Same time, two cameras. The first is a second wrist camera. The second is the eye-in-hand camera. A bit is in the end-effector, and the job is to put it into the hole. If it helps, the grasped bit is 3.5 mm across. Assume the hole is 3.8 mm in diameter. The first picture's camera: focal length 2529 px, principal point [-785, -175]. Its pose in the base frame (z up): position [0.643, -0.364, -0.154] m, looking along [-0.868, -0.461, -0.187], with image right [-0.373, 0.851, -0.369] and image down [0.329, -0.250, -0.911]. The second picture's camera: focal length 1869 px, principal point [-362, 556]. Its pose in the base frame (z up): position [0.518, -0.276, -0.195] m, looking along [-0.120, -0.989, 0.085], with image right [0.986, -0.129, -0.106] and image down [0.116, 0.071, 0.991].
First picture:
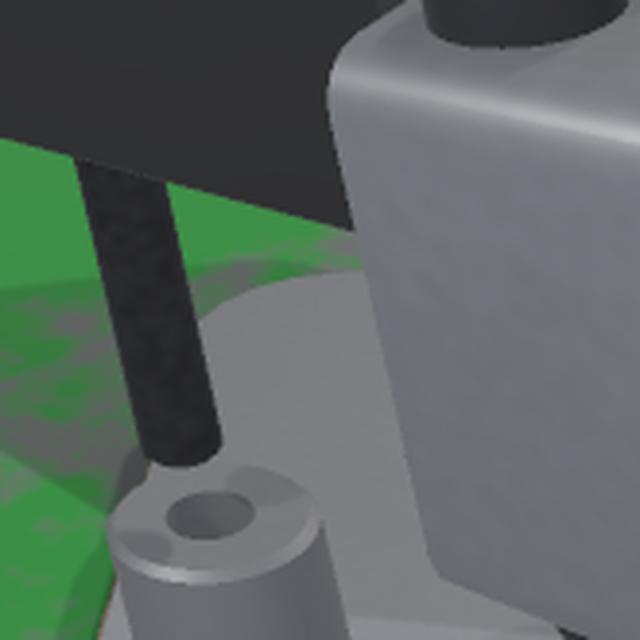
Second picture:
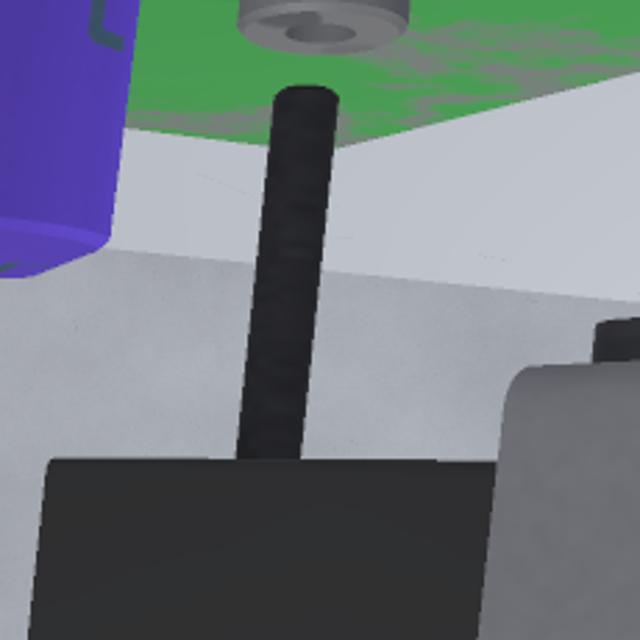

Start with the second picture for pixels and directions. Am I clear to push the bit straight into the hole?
Yes. It's lined up and straight, so slide it straight in.

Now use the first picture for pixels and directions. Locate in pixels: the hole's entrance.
[209, 515]

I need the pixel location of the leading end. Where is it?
[183, 450]

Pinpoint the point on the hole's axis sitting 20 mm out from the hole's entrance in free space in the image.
[109, 110]

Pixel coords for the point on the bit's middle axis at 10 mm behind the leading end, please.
[137, 250]

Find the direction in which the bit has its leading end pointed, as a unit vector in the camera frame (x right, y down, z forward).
[0.29, 0.93, 0.24]

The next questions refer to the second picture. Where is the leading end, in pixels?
[307, 91]

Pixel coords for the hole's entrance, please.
[320, 33]

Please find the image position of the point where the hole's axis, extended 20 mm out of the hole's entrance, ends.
[281, 389]

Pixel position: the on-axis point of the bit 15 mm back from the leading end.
[278, 356]

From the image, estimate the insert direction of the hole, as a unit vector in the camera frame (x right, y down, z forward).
[0.11, -0.99, 0.00]

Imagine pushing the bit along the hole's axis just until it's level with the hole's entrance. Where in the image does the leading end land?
[313, 35]

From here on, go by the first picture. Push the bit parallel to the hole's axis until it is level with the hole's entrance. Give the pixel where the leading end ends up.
[198, 512]

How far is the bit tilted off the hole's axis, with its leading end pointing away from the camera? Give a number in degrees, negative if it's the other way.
0
